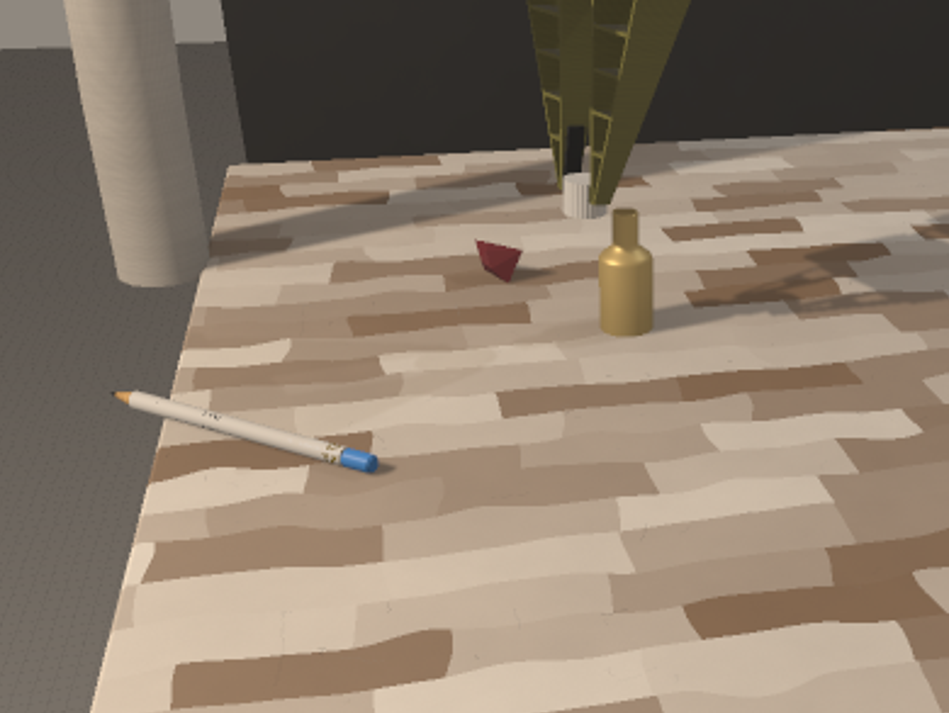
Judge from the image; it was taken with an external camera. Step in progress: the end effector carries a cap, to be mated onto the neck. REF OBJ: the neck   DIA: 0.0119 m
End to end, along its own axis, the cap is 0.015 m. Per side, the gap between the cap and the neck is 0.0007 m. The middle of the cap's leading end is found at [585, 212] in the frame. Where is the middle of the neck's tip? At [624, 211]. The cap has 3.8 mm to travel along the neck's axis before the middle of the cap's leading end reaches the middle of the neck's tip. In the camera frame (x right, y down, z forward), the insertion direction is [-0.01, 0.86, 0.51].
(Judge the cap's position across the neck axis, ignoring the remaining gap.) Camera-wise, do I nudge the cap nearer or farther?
farther
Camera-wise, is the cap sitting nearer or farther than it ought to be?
nearer
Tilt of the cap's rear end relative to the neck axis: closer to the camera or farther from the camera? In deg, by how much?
1° farther
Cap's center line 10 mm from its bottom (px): [585, 189]
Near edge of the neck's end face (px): [625, 215]
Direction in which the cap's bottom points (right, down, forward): [-0.05, 0.88, 0.48]
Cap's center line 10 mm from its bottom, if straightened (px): [584, 189]
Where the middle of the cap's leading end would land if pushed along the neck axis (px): [585, 220]
